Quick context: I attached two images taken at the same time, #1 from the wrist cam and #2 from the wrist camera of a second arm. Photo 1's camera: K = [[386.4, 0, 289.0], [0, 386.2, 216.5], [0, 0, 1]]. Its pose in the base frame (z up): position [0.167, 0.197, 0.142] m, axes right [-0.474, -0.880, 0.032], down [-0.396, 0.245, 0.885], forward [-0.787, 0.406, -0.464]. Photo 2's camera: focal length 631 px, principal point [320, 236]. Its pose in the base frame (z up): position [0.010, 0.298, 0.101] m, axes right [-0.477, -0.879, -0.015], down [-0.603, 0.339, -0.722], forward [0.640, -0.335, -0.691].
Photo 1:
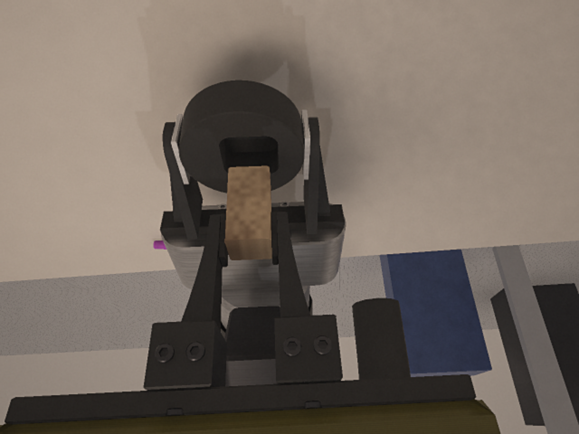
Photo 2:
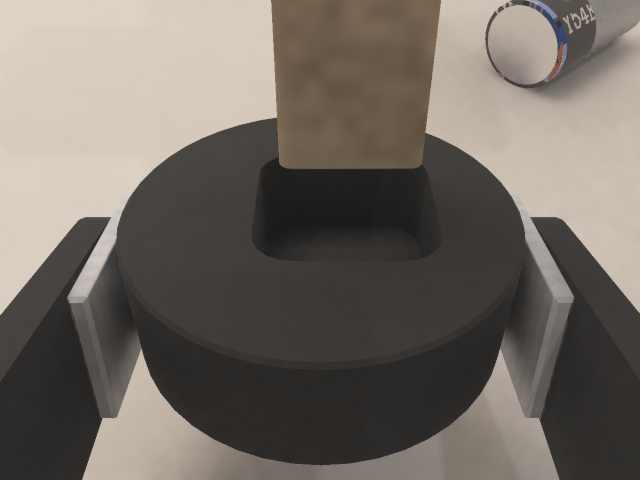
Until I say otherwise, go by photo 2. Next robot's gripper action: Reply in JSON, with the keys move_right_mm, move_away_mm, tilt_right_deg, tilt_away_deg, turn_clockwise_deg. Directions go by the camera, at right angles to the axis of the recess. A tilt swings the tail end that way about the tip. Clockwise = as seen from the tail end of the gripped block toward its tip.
{"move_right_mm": -0.2, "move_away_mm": 0.9, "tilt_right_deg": 0, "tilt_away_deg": 0, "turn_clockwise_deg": 0}

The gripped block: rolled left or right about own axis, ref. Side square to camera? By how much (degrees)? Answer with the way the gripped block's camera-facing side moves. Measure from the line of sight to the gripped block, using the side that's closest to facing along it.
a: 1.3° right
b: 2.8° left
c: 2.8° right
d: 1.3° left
c

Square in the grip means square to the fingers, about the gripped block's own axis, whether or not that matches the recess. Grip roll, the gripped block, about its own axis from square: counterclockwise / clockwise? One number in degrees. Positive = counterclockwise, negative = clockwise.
0.0
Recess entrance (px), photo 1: [250, 156]
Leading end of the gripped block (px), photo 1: [250, 179]
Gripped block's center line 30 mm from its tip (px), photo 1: [249, 248]
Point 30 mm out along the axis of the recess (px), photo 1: [249, 221]
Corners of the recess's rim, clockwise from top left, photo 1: [217, 137], [277, 135], [279, 173], [225, 175]
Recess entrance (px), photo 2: [345, 201]
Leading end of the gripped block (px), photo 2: [348, 132]
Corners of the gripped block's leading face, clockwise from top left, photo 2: [284, 101], [407, 101], [423, 168], [278, 169]
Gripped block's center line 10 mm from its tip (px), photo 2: [351, 48]
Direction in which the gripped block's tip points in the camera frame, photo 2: [0.00, 0.77, 0.63]
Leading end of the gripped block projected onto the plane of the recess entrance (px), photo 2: [346, 206]
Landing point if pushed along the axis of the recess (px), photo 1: [250, 158]

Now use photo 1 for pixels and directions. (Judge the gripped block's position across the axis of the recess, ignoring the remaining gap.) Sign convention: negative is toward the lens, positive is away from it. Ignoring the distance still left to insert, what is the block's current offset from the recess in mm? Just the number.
0.9
